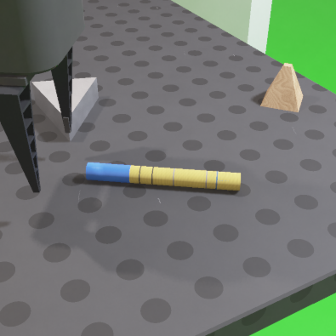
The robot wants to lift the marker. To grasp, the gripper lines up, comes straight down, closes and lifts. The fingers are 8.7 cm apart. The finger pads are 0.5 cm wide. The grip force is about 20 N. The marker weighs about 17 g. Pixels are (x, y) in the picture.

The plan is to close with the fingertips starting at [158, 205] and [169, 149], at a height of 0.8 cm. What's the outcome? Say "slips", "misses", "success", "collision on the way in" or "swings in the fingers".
success
